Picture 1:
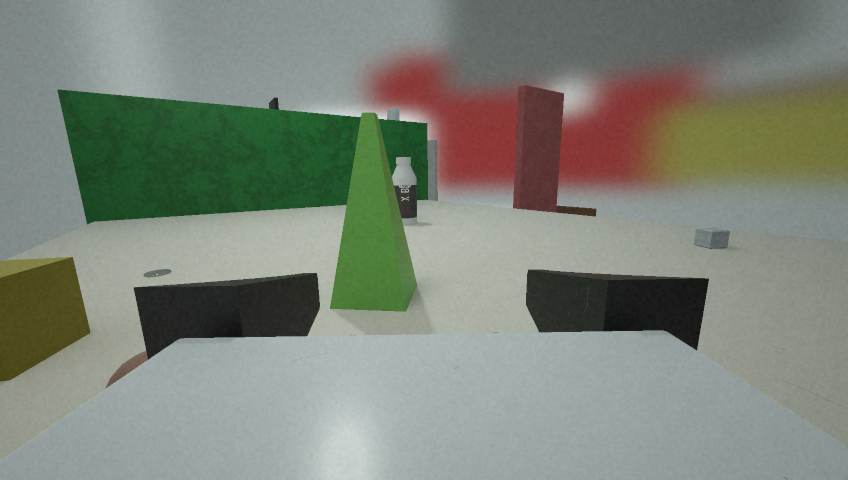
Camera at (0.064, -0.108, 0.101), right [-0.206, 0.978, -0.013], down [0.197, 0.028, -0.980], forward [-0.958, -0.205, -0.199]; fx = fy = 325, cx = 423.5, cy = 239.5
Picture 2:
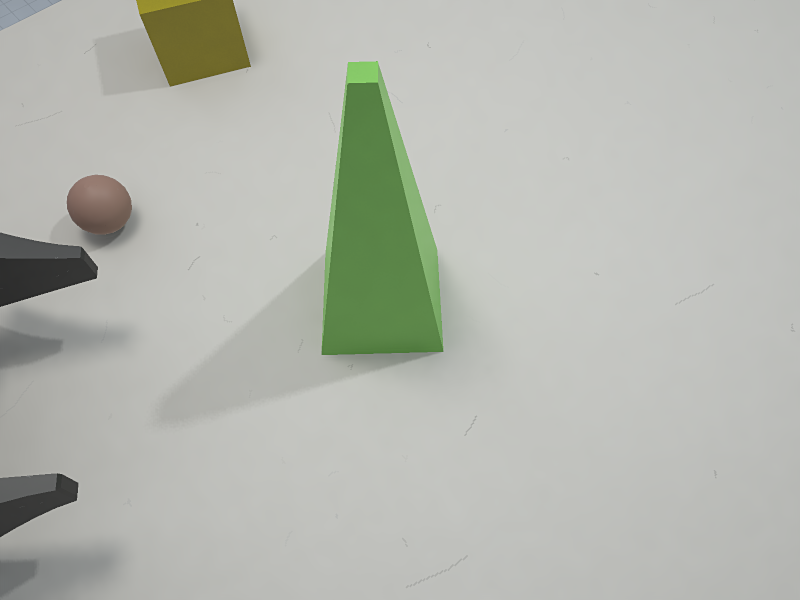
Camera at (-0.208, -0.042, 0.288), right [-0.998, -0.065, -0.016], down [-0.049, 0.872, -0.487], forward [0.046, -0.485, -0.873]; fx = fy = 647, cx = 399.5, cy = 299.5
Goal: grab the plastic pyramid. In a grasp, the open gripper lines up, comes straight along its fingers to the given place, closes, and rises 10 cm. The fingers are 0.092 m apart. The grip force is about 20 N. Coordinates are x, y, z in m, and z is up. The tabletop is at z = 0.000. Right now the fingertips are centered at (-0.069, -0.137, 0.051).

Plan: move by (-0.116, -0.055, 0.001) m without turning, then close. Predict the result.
It's held firmly, and lifts cleanly.

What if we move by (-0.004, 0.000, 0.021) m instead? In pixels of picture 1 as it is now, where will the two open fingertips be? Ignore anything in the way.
(319, 241) and (528, 238)
